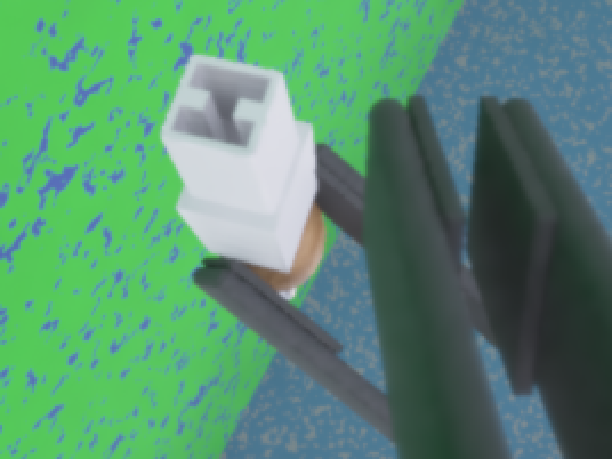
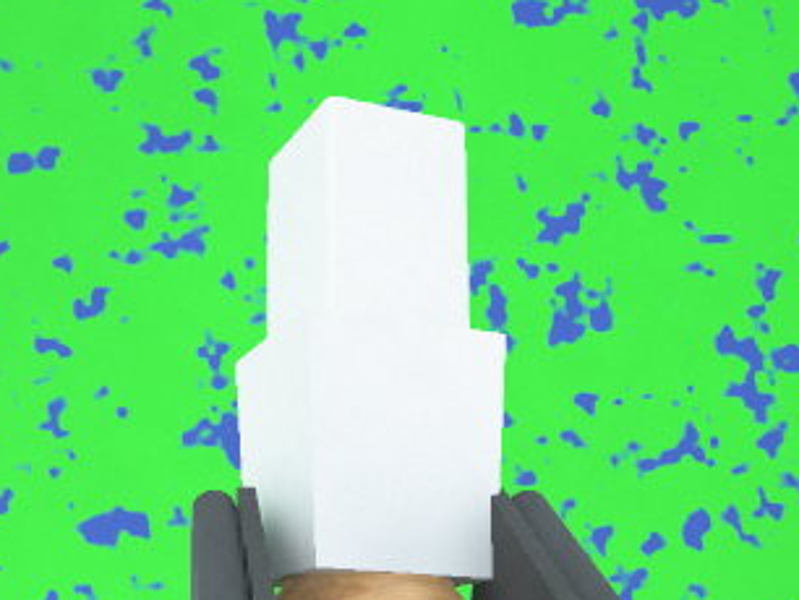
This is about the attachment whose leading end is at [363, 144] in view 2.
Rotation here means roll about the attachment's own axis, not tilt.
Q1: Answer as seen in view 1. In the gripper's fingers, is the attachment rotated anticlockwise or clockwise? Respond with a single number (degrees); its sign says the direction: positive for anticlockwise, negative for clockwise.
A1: 18
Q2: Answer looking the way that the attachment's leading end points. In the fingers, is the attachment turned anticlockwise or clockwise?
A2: clockwise
